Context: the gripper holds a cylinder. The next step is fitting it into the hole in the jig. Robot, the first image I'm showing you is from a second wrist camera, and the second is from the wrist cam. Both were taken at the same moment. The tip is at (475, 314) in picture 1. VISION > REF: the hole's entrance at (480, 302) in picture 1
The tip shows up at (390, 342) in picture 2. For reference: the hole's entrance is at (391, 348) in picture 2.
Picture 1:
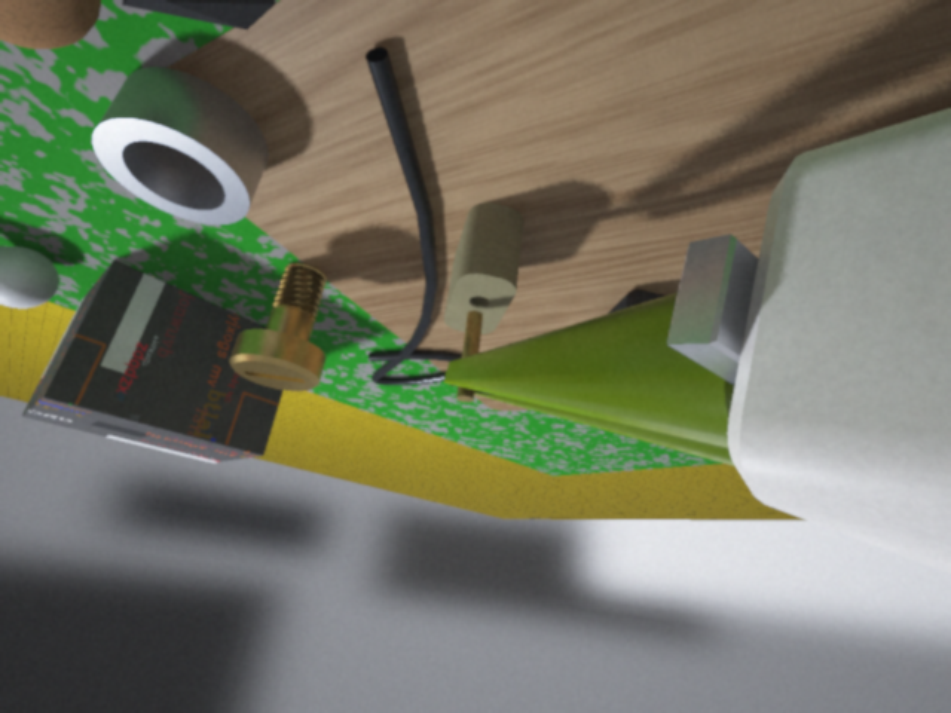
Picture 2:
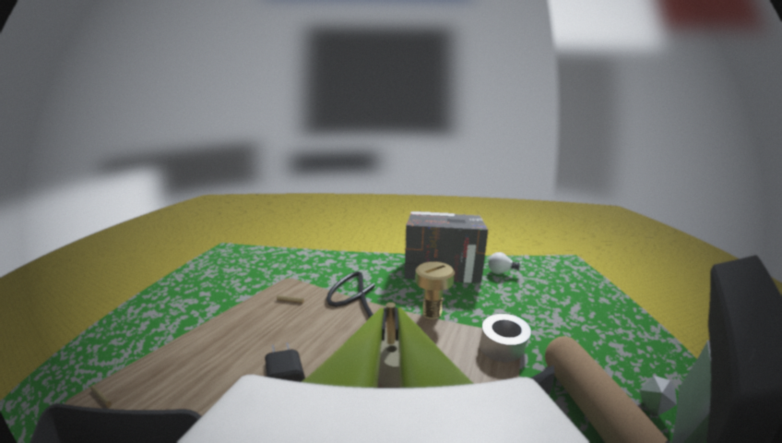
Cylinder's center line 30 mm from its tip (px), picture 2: (390, 309)
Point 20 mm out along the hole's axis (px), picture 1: (473, 351)
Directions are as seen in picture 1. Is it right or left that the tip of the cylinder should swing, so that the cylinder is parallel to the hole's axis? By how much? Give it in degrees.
Right, 1 degree
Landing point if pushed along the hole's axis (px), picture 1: (476, 305)
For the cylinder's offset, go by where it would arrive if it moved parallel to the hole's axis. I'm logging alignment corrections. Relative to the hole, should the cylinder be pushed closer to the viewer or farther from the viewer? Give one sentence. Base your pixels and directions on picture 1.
It should be pushed closer to the viewer.
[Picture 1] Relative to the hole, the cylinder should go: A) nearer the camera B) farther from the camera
A
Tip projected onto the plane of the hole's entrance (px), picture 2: (390, 346)
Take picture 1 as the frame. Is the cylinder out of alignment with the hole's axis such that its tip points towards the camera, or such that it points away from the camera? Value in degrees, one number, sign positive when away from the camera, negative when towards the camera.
1
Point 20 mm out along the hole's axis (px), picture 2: (391, 327)
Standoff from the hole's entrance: 4 mm
